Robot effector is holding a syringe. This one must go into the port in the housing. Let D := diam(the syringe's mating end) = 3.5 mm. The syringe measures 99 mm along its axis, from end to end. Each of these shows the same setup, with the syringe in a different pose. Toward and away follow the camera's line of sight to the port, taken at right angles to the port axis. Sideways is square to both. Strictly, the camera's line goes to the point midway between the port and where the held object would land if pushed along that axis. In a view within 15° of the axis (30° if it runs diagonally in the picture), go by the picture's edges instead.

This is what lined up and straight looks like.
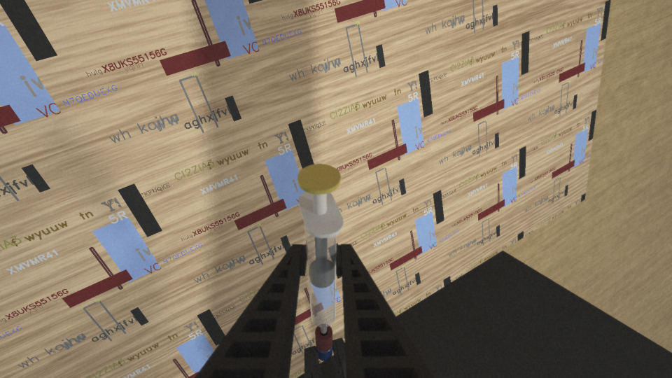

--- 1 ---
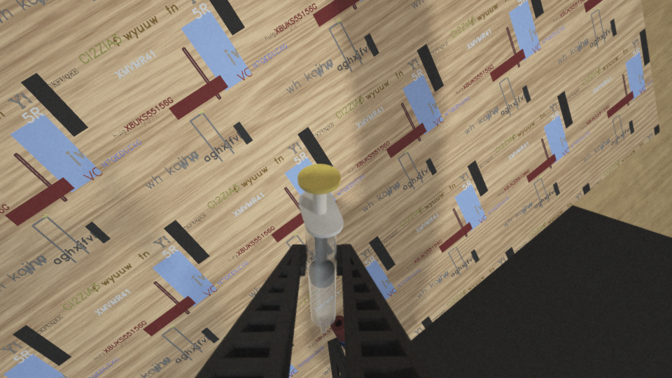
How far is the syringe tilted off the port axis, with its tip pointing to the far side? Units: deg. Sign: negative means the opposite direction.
8

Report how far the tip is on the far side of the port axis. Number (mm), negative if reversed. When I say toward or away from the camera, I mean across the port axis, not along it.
-3.3

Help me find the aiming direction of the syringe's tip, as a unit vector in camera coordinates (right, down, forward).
[-0.01, 0.77, 0.64]

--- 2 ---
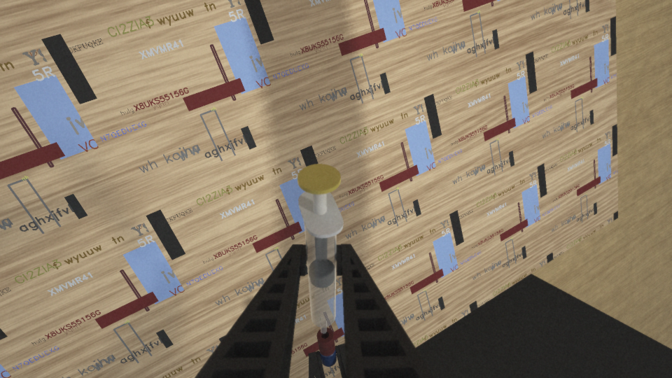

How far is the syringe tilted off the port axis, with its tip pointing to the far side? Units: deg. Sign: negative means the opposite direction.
7

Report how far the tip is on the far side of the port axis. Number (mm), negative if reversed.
-3.1

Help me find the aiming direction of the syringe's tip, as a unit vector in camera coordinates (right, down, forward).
[-0.01, 0.77, 0.64]

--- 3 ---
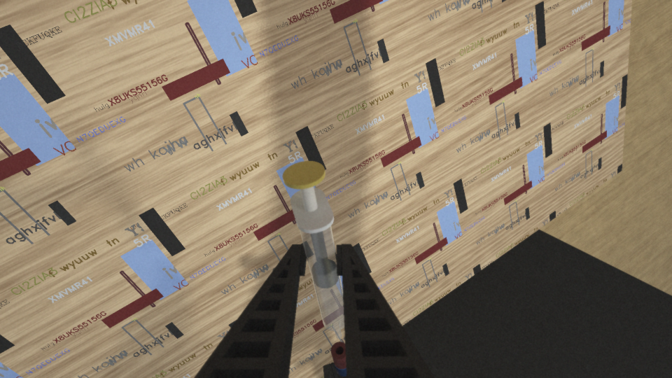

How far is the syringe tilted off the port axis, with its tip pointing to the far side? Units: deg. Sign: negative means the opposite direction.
-5

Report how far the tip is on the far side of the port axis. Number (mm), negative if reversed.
2.8

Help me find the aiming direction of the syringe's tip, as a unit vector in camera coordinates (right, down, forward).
[0.12, 0.80, 0.59]
